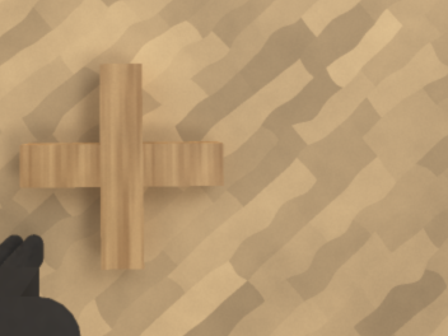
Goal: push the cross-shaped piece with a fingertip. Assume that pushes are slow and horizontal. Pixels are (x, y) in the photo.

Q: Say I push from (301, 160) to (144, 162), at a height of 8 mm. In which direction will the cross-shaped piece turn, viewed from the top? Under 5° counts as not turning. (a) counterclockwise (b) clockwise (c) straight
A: c
